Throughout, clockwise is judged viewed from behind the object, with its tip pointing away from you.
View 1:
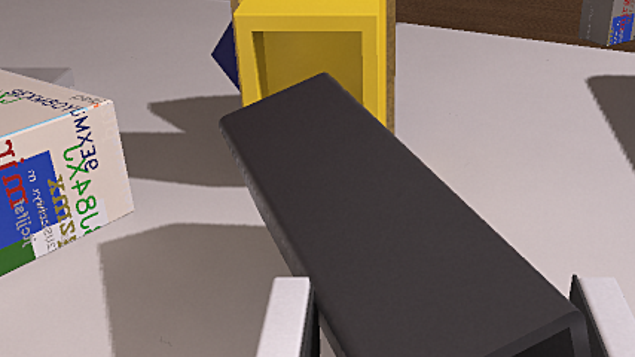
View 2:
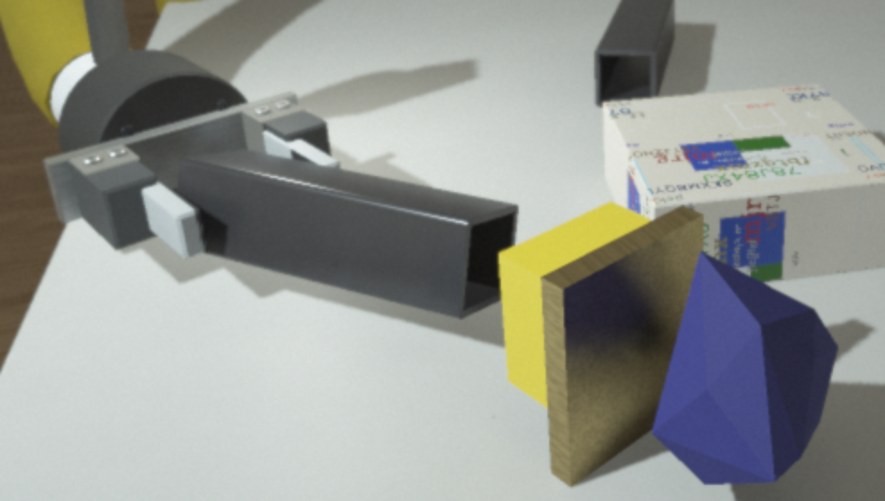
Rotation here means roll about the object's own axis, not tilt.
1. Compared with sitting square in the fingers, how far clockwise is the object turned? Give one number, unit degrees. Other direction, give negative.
-17
